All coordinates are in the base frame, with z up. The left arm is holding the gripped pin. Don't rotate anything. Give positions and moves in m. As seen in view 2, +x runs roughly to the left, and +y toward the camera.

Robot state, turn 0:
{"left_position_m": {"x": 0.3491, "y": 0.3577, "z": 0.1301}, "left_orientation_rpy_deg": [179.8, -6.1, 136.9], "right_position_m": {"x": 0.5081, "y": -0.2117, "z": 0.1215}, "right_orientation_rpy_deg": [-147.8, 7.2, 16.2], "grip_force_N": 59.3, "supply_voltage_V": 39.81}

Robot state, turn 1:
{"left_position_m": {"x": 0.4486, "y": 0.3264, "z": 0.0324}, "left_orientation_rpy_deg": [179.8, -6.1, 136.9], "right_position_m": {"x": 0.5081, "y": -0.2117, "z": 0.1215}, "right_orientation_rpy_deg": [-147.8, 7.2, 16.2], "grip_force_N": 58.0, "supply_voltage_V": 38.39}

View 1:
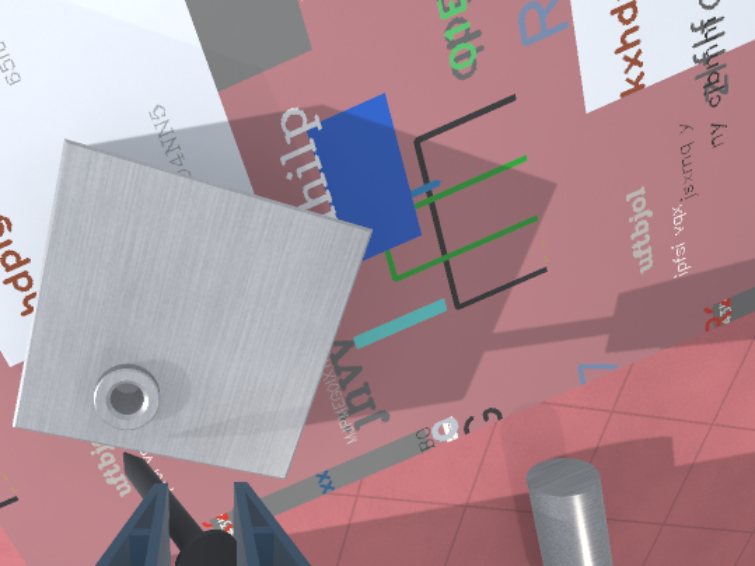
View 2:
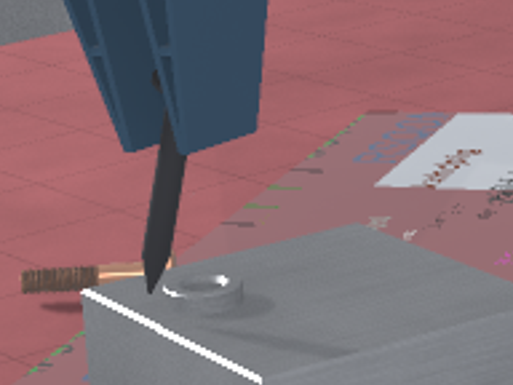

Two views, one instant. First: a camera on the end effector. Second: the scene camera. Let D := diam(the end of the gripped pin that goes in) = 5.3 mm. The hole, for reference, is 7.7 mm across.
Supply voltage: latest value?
38.39 V

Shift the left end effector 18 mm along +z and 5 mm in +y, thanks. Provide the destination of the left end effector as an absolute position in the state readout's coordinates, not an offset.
{"x": 0.4486, "y": 0.3314, "z": 0.0504}

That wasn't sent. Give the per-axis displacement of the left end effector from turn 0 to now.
{"x": 0.0995, "y": -0.0313, "z": -0.0977}
